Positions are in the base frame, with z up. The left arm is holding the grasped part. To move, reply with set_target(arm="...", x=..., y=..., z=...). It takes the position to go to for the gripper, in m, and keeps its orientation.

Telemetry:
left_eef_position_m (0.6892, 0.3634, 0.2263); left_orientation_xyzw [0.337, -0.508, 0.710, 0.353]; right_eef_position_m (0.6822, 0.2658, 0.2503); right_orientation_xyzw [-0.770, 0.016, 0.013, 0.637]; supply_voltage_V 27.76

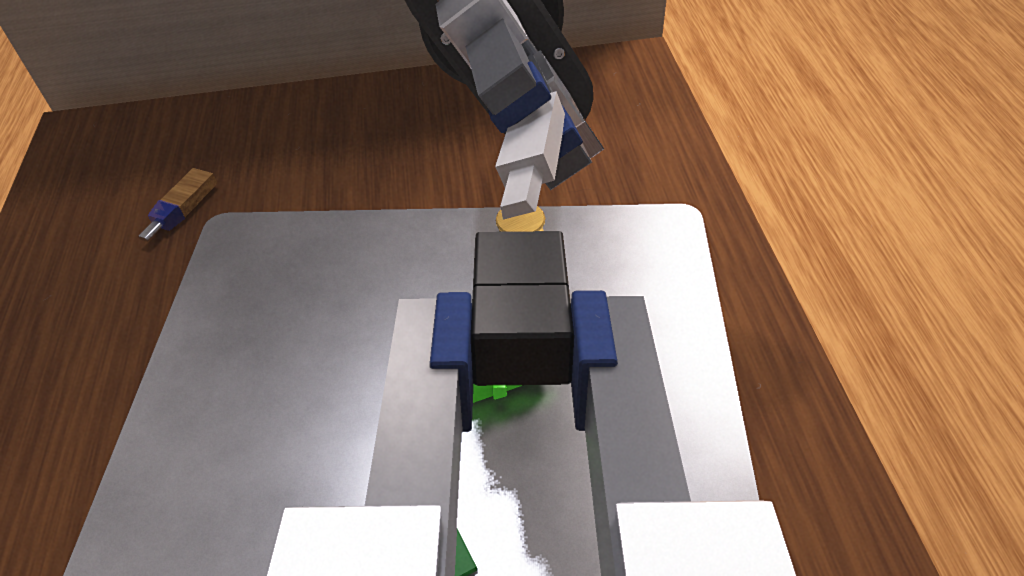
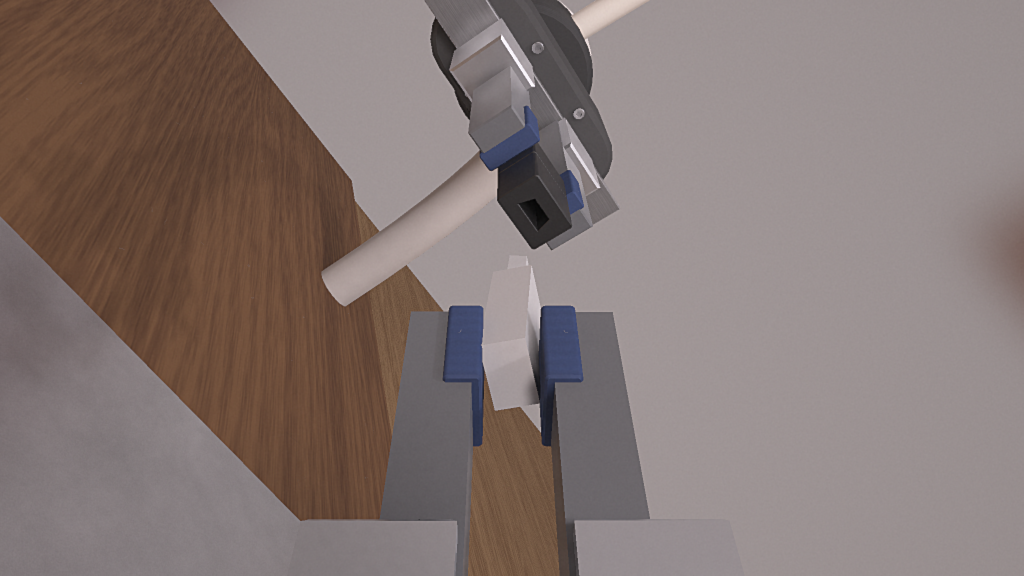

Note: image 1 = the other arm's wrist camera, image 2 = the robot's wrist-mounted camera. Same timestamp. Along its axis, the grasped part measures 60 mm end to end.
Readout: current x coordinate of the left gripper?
0.6892 m
